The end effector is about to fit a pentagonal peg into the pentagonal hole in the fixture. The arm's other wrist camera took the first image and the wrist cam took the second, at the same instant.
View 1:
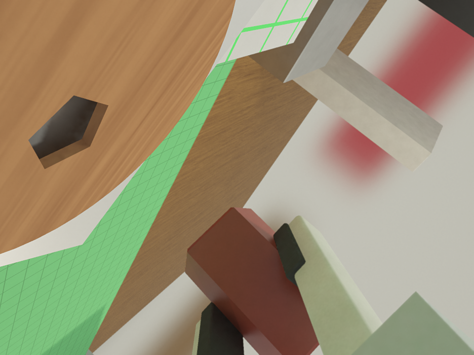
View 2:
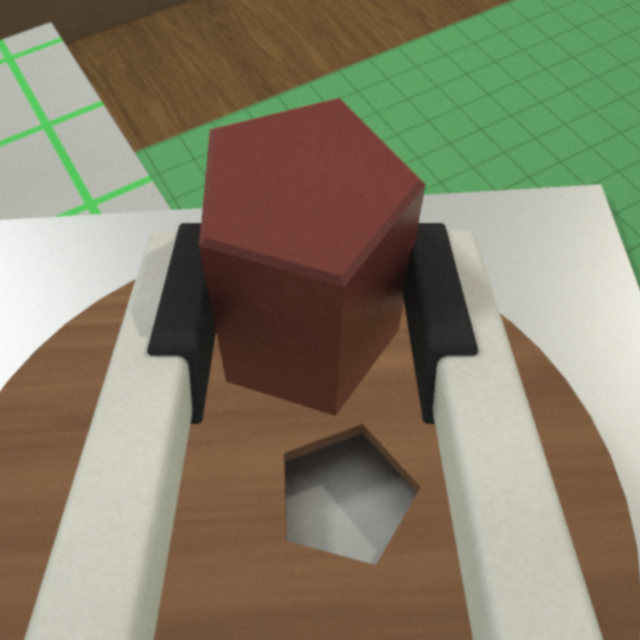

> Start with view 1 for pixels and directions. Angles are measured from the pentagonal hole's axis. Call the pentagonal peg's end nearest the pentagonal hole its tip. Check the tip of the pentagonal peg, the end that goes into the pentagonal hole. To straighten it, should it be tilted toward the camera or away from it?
Toward the camera
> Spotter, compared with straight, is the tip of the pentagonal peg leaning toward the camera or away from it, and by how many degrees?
Away from the camera, 5°
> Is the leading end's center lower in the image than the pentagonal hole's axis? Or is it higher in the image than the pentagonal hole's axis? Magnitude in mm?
8 mm higher
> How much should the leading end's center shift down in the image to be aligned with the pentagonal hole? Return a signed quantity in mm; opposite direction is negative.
8
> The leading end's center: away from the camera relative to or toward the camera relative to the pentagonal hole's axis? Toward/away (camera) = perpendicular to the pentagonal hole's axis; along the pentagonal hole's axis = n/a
away
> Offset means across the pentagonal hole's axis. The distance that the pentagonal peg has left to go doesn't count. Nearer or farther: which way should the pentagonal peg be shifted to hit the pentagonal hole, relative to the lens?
Nearer
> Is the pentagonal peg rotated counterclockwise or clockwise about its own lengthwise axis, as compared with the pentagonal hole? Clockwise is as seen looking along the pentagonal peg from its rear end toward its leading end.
clockwise
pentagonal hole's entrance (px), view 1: [70, 131]
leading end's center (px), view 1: [214, 235]
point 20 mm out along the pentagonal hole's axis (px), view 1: [105, 164]
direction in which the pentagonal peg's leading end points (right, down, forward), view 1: [-0.69, -0.66, 0.28]
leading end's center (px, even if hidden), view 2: [305, 332]
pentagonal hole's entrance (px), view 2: [345, 491]
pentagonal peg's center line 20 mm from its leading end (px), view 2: [304, 281]
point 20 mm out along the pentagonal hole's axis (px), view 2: [344, 457]
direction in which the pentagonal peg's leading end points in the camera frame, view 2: [0.00, 0.59, 0.81]
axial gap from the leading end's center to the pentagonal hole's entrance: 70 mm
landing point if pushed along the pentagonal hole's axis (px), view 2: [317, 478]
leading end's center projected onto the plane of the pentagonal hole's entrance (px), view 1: [86, 119]
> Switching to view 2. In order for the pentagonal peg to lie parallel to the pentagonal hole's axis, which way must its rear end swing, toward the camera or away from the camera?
away
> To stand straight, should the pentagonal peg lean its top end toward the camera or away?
away
